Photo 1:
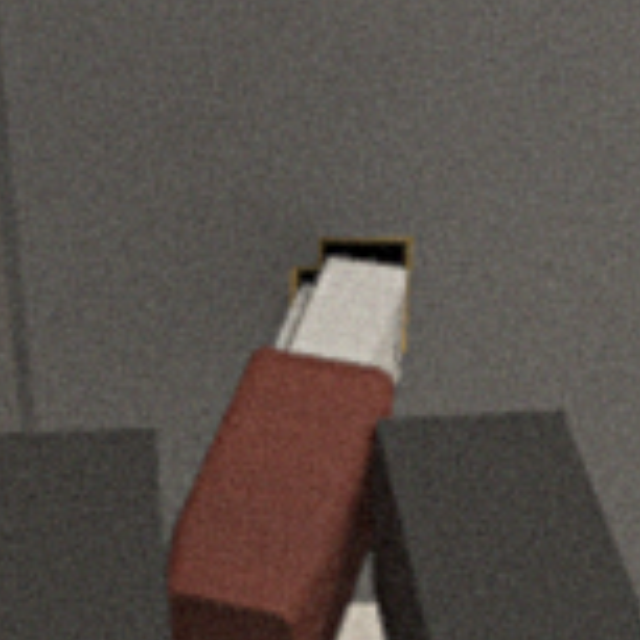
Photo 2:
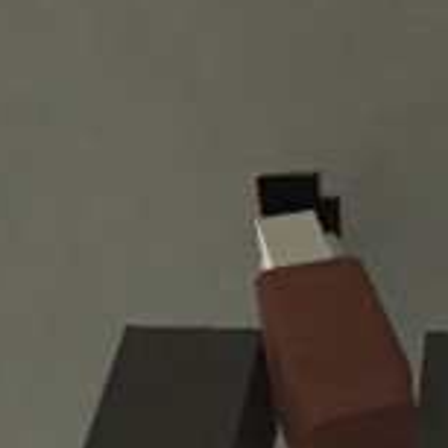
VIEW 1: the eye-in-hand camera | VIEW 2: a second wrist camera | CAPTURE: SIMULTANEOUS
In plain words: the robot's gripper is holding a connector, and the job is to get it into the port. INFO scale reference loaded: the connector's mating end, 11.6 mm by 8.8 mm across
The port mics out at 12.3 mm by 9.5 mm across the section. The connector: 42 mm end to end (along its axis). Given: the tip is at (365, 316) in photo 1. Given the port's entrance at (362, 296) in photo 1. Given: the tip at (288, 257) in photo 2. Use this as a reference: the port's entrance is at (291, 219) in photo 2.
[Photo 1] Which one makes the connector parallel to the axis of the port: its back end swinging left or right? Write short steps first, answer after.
Tip at (365, 316)
30 mm back along its center line: (270, 553)
If it were straight, that would be at (375, 565)
The difference has a component of 104.6 px left
At about 13.4 px/mm, that's 104.6 / 13.4 = 7.8 mm
Its back end leans asin(7.8 / 30) = 15° that way, so its tip points right
Final answer: right
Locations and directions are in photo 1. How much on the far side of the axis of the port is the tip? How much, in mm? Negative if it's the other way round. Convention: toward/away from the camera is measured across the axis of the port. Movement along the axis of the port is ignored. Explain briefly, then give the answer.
Photo 1: tip at (365, 316), port at (362, 296)
Photo 2: tip at (288, 257), port at (291, 219)
Let g be the gap along the axis, d the offset away from photo 1's camera, and s the offset to the right in photo 1
s ≈ 0.2 mm
In photo 1 it looks 1.7 mm out along the axis: 0.62 g + 0.79 d = 1.7
In photo 2 it looks 4.4 mm out along the axis: 0.48 g - 0.83 d + 0.27 s = 4.4
Solving: g = 5.4 mm, d = -2.1 mm
Final answer: -2.1
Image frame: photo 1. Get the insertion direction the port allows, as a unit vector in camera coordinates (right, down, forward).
[0.10, -0.70, 0.71]
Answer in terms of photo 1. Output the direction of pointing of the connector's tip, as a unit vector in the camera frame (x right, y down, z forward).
[0.35, -0.67, 0.66]
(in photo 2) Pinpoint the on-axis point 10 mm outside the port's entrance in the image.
(284, 261)
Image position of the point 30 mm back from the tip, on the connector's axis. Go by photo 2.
(342, 398)
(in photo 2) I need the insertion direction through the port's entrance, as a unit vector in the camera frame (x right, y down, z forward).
[-0.06, -0.50, 0.86]
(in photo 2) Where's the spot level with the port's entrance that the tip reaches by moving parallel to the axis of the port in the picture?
(292, 235)
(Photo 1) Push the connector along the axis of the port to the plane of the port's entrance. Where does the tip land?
(363, 277)
